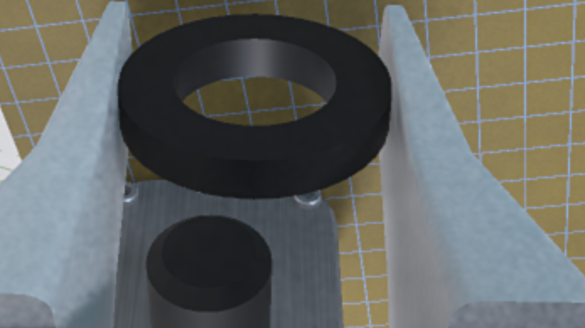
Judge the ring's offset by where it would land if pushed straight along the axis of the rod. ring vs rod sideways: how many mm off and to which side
5.3 mm, right
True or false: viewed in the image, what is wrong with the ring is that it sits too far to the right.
True
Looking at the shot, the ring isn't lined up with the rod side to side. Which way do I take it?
Left
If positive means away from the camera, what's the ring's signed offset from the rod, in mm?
-1.0 mm
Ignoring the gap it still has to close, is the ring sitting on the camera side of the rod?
Yes
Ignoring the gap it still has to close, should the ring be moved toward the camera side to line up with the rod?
No
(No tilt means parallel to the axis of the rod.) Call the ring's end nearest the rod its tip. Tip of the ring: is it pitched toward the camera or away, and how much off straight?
Toward, 9°
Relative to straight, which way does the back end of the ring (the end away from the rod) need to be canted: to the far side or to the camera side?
Camera side
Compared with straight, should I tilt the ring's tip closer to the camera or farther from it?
Farther from the camera.
